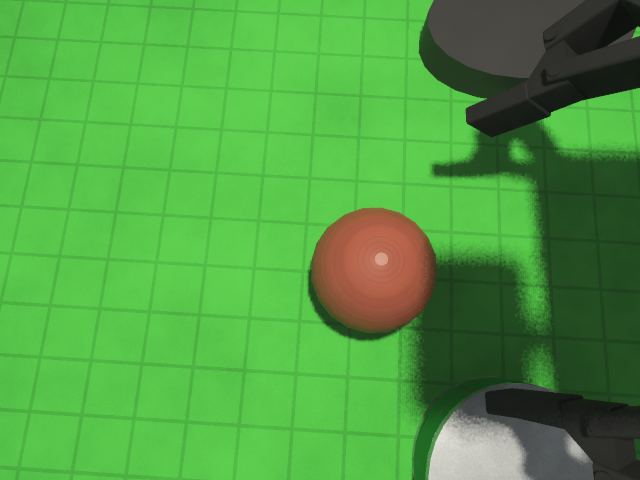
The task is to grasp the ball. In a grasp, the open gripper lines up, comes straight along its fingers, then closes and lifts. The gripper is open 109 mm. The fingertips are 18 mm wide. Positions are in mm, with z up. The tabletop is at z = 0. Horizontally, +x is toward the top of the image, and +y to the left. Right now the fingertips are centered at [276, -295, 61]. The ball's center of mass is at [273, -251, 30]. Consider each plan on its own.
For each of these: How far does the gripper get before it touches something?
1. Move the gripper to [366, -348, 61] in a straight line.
All the way
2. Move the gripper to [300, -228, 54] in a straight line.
All the way
